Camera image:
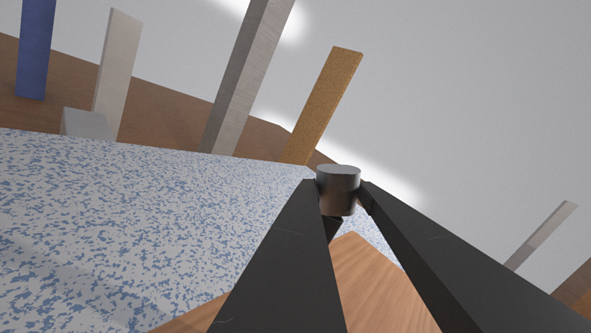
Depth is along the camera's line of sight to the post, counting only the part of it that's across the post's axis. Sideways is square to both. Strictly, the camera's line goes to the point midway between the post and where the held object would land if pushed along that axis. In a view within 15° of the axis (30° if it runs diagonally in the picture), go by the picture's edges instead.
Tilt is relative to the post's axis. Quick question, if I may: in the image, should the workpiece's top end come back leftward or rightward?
It should come back 21° rightward.

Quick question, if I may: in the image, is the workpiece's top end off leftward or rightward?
It is off 21° leftward.

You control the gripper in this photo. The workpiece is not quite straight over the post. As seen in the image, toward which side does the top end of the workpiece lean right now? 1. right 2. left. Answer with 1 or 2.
2

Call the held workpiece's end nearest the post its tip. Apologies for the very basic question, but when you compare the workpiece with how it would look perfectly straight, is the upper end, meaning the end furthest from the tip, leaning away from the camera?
No
